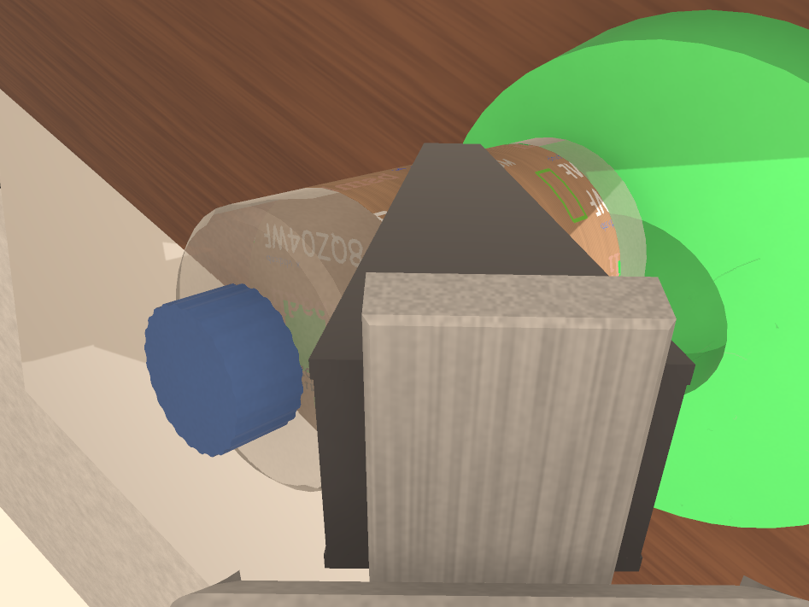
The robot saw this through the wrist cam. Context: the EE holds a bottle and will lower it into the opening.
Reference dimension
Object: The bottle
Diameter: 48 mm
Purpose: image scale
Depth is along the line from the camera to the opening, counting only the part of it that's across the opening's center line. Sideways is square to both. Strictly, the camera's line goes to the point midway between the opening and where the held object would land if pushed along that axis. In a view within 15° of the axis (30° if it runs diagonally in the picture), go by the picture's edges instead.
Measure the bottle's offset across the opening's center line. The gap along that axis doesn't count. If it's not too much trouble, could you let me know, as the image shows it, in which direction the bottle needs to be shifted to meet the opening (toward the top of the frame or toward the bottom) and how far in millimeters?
Toward the bottom of the frame, 22.4 mm
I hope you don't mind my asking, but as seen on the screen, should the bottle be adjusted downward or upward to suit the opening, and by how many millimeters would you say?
Downward, 22.4 mm
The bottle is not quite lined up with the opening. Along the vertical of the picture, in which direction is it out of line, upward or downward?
Upward
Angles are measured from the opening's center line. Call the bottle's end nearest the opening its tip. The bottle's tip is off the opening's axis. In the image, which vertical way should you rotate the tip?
Up
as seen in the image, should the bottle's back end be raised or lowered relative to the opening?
it should be lowered.
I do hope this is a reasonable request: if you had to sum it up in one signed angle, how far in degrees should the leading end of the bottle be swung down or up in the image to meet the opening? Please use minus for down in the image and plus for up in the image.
+10°
